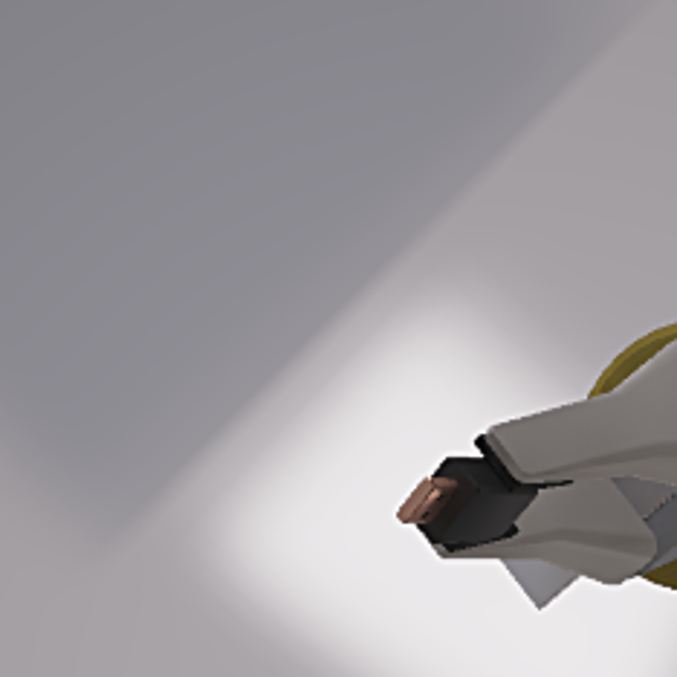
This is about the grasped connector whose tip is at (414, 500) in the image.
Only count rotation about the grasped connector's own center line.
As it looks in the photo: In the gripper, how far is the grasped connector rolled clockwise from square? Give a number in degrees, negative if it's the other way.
-5
